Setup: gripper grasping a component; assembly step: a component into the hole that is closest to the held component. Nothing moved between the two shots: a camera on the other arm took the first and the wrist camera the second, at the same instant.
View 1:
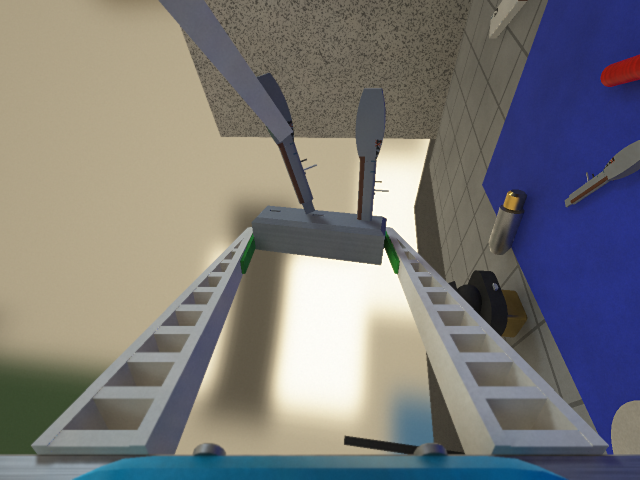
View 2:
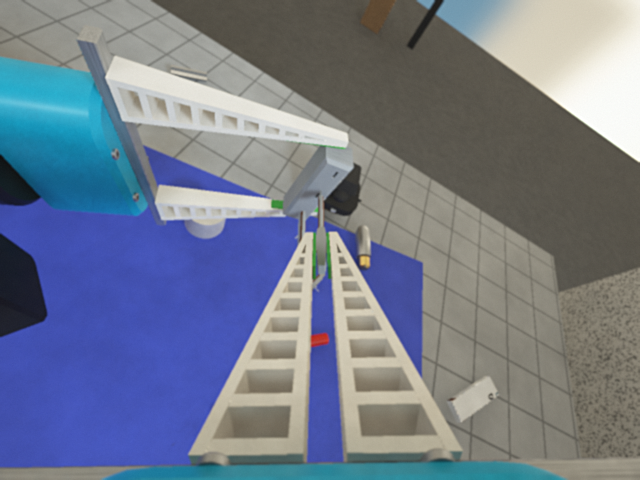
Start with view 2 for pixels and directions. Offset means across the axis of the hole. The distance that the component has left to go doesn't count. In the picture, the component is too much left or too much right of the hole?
Too much right
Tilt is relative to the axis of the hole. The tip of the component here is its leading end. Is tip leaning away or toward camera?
away
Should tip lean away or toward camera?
toward
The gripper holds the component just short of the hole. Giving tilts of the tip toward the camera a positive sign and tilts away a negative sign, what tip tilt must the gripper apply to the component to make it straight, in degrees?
+16°
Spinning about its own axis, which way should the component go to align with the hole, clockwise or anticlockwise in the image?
It should go clockwise.
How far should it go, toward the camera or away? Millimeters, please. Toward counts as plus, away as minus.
-3.1 mm
